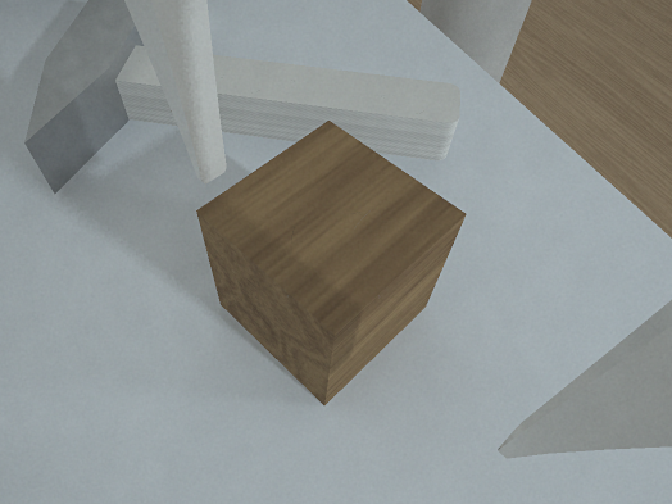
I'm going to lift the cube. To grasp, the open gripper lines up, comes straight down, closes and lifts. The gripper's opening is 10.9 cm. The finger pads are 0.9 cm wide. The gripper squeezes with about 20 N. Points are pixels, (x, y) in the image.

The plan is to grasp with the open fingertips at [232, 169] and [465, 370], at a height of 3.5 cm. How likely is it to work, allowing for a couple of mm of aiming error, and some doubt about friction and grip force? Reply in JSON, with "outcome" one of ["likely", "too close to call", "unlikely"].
{"outcome": "likely"}
